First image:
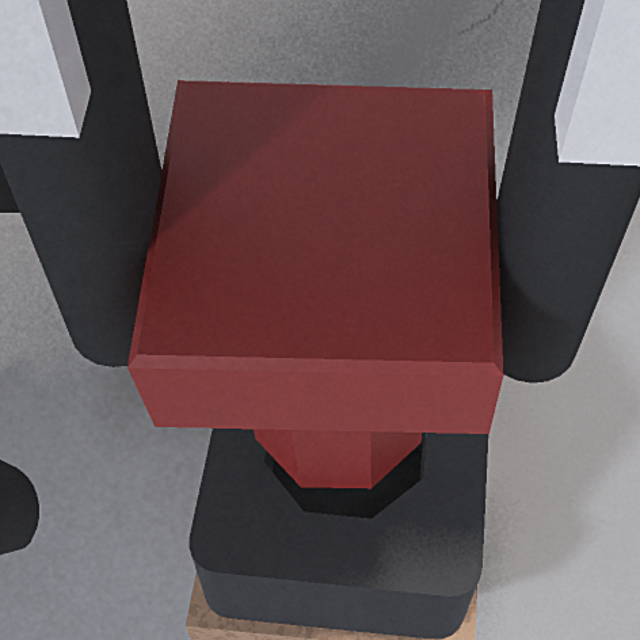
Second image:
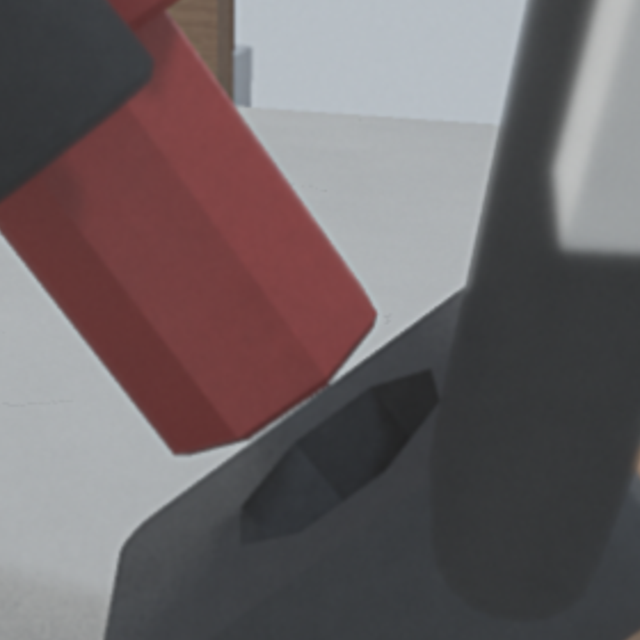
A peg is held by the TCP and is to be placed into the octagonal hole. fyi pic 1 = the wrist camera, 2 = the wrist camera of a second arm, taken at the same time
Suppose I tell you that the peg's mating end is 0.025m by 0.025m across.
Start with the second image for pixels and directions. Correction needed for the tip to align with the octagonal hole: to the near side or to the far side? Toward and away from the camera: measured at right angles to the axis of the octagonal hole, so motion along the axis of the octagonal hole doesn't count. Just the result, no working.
Far side
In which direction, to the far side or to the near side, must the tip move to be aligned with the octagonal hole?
Far side
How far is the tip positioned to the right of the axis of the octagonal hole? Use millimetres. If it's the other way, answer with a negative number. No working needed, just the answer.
0
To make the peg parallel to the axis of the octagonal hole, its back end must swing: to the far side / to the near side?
Far side
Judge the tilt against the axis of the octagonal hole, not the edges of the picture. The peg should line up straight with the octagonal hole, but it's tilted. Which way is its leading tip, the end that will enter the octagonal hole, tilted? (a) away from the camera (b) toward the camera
a
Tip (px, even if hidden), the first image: (340, 412)
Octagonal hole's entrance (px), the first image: (347, 439)
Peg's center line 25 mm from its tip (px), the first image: (335, 339)
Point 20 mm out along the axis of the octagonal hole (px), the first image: (349, 383)
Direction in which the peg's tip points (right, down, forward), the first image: [-0.04, 0.54, 0.84]
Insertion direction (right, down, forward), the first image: [-0.07, 0.58, 0.81]
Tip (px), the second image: (277, 378)
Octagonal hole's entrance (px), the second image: (336, 455)
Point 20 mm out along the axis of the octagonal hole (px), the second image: (219, 311)
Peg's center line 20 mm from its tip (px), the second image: (162, 224)
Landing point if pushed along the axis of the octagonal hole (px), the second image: (341, 456)
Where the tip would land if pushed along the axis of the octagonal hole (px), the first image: (339, 441)
